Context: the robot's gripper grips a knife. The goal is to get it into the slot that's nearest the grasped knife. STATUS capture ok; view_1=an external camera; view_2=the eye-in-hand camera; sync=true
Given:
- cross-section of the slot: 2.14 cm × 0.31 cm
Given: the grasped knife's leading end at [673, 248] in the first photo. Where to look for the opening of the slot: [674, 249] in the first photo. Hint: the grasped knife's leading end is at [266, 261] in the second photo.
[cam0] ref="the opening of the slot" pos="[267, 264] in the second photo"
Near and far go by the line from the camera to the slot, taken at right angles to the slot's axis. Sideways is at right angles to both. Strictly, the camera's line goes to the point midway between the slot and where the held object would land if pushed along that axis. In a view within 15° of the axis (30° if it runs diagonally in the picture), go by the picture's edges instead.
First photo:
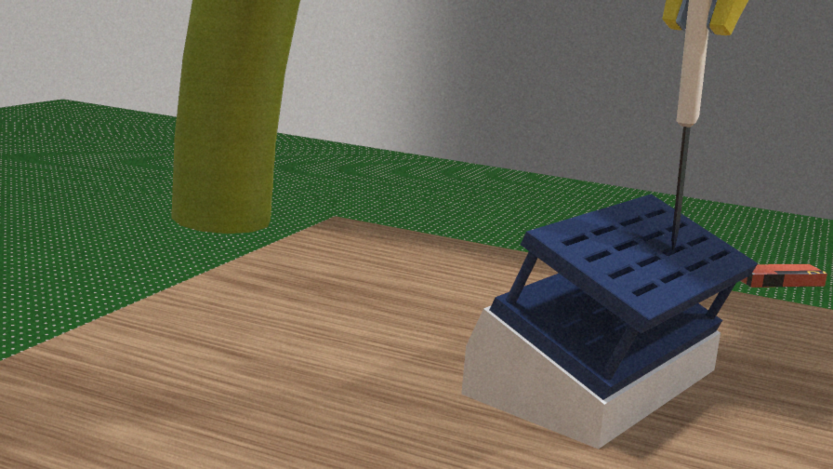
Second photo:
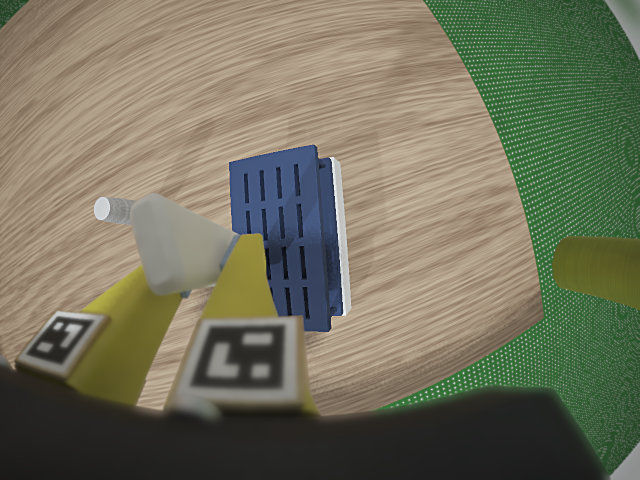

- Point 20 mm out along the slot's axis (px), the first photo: [693, 215]
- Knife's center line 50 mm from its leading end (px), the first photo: [684, 147]
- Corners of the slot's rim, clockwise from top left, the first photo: [662, 252], [681, 244], [686, 247], [667, 255]
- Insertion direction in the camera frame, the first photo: [-0.34, 0.82, 0.46]
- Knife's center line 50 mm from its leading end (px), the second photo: [251, 259]
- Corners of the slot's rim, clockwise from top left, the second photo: [264, 248], [268, 248], [270, 279], [266, 279]
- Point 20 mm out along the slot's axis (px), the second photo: [252, 267]
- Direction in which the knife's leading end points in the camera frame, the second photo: [-0.04, 0.10, 0.99]
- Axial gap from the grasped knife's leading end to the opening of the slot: 1 mm
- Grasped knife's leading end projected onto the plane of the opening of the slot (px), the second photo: [267, 261]
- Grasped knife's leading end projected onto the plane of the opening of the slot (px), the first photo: [672, 250]

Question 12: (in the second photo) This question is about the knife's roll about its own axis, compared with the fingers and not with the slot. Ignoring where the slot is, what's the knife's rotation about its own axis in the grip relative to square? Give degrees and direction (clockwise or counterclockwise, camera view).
19° counterclockwise

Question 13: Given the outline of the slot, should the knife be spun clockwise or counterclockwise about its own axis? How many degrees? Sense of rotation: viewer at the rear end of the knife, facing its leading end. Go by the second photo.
Clockwise, 19°

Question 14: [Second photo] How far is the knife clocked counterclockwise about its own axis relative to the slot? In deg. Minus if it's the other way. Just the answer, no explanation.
19

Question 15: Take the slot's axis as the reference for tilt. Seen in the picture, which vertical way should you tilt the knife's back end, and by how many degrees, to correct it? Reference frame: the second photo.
Down, 3°

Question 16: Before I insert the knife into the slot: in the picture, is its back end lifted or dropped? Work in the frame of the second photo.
Lifted

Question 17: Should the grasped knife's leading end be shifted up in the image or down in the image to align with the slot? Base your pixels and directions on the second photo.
Down

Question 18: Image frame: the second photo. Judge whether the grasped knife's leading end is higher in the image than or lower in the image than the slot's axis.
Higher

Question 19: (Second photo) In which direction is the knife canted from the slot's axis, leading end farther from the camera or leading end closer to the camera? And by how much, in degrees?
Farther, 21°

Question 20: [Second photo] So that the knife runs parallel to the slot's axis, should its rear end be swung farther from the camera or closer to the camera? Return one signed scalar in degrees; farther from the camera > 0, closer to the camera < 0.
21
